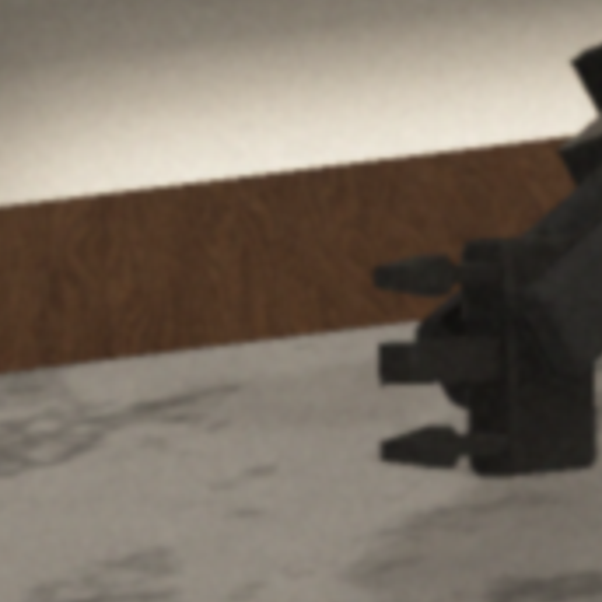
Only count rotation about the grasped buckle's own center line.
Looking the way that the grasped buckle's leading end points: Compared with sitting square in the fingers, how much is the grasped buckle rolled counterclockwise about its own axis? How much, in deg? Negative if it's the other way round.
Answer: 11
